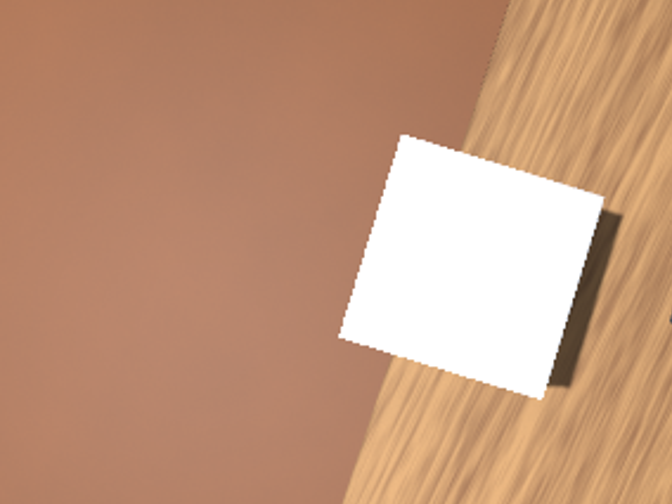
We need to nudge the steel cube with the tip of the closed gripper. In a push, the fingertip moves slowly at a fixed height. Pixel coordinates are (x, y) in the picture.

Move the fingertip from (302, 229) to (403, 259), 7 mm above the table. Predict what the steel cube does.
It slides along with almost no turn.
